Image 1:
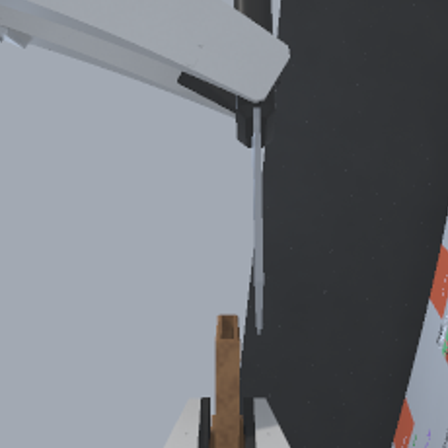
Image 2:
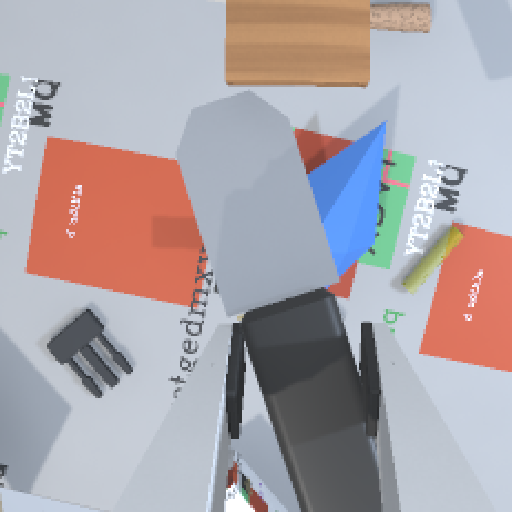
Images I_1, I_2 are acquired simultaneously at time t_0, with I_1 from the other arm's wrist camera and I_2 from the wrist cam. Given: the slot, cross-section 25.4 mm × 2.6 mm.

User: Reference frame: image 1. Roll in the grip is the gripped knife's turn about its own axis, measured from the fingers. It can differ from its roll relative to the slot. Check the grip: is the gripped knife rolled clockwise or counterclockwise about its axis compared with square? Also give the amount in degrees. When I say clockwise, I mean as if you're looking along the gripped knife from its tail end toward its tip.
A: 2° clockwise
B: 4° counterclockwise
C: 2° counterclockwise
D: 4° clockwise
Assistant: A
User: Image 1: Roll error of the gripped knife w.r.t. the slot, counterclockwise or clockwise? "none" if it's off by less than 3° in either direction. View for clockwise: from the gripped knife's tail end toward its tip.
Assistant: none
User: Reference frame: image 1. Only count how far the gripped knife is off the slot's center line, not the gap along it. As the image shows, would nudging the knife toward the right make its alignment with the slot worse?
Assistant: Yes
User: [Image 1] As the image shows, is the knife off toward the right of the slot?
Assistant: Yes
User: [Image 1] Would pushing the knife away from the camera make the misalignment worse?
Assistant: No
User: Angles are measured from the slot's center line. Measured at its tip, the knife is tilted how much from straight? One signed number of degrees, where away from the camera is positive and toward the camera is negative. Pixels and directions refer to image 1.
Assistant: -18°
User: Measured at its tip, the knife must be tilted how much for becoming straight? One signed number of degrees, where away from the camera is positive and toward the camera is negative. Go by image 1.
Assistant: +18°
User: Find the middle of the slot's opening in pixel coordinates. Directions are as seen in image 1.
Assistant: [227, 326]
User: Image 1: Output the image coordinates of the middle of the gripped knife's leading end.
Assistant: [259, 332]
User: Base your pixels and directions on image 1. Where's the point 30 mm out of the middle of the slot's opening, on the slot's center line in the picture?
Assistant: [228, 191]
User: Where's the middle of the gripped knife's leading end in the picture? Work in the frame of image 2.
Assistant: [220, 99]
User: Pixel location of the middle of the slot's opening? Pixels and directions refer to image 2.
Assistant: [297, 83]
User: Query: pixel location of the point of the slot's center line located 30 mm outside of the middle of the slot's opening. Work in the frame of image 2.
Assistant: [295, 236]
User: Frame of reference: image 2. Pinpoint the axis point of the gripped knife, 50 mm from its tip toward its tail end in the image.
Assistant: [294, 332]
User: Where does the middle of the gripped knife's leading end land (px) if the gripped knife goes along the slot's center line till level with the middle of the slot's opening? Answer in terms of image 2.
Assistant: [220, 89]
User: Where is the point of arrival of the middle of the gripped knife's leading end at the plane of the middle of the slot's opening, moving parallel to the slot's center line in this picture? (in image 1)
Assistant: [259, 342]
